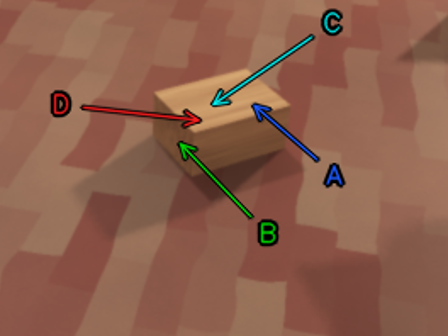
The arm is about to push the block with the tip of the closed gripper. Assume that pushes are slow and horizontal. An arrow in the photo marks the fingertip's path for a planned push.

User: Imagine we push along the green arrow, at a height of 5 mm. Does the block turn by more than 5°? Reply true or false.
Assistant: true
